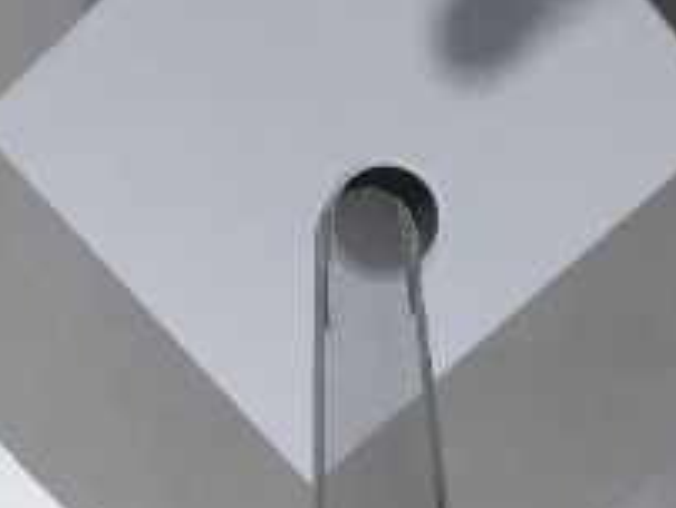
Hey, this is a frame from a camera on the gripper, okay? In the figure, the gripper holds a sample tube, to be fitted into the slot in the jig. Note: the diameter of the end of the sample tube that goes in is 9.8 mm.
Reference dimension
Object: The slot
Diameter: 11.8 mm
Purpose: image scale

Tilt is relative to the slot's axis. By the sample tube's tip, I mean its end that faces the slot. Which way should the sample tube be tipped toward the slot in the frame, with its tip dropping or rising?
dropping

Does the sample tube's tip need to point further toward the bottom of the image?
Yes

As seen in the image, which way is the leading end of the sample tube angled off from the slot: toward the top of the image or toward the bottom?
top

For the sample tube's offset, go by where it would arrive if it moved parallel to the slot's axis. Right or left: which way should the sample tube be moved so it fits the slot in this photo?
right

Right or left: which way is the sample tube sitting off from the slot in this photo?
left

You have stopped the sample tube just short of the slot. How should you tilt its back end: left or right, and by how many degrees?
Left, 2°

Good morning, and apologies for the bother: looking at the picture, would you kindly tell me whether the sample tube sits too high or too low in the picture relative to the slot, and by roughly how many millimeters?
Too high, by 2.1 mm

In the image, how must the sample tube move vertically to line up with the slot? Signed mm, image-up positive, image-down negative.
-2.1 mm
